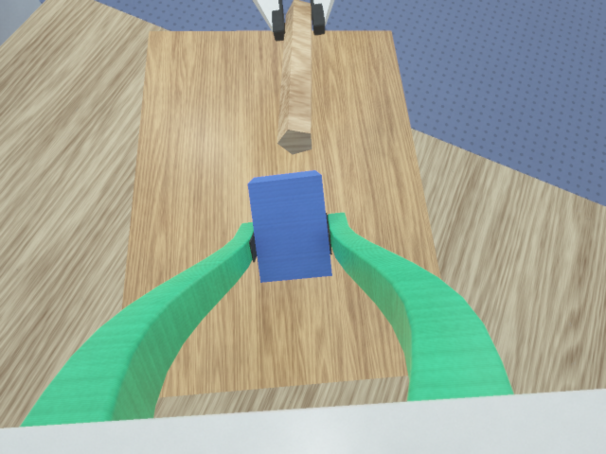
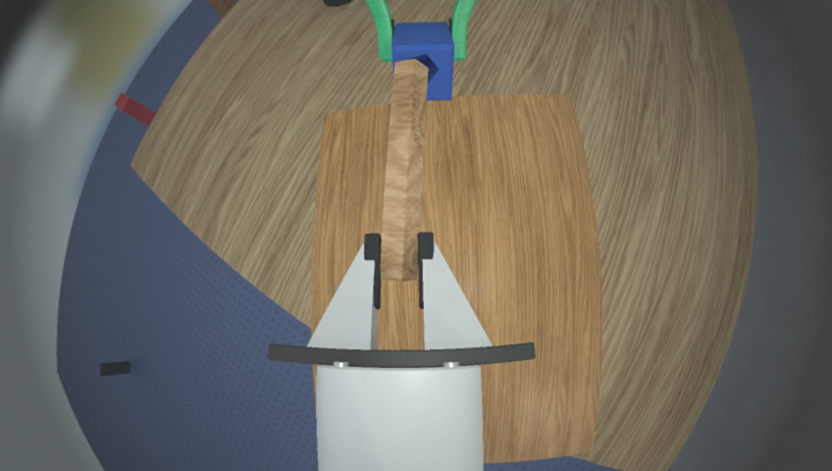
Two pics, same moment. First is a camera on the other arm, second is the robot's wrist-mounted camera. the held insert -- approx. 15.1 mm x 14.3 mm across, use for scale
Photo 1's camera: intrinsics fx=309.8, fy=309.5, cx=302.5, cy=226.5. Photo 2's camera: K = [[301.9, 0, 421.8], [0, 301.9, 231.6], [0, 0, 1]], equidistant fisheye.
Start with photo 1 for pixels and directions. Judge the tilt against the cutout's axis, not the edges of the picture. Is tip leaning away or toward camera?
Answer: toward
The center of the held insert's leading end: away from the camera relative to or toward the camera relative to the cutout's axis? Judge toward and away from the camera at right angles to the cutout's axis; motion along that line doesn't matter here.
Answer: toward
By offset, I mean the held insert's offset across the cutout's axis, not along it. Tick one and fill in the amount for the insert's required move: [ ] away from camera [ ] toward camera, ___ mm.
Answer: Away from camera, 7.8 mm
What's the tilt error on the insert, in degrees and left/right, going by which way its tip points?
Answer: 7° left
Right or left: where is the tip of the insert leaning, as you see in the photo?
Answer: left
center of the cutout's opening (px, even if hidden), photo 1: [290, 174]
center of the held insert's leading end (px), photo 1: [296, 142]
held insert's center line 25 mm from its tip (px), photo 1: [297, 100]
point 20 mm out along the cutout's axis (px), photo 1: [285, 128]
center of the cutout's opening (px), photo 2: [420, 70]
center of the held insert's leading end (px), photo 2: [410, 67]
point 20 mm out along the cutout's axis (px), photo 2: [421, 89]
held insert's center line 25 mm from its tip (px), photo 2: [406, 116]
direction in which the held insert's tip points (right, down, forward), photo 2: [0.05, -1.00, 0.01]
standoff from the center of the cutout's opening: 12.4 mm
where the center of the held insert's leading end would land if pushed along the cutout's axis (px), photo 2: [410, 57]
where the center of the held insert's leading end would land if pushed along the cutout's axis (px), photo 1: [299, 172]
